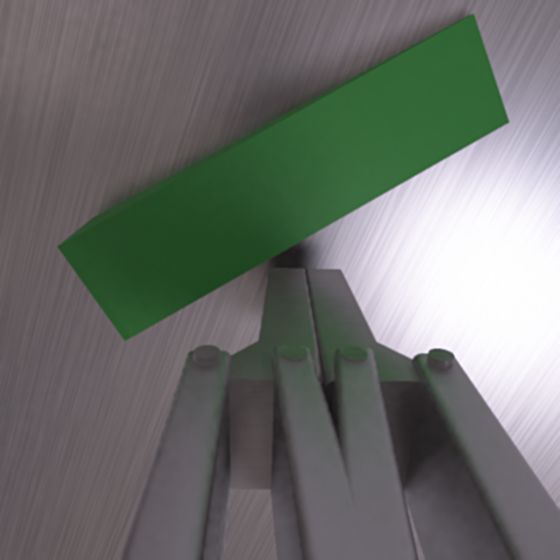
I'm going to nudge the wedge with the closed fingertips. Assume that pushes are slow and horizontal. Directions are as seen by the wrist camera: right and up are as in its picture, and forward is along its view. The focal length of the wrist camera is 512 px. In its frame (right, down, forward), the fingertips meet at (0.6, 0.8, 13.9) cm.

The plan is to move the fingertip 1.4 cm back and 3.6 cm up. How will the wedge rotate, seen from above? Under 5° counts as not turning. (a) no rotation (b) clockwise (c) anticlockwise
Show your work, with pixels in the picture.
The push goes from (303, 309) to (306, 166).
In the picture, it goes mostly up.
The center of mass is at (243, 202).
The push's line passes right of the center of mass.
Pushing up, right of the center of mass, turns it counterclockwise.
Answer: c
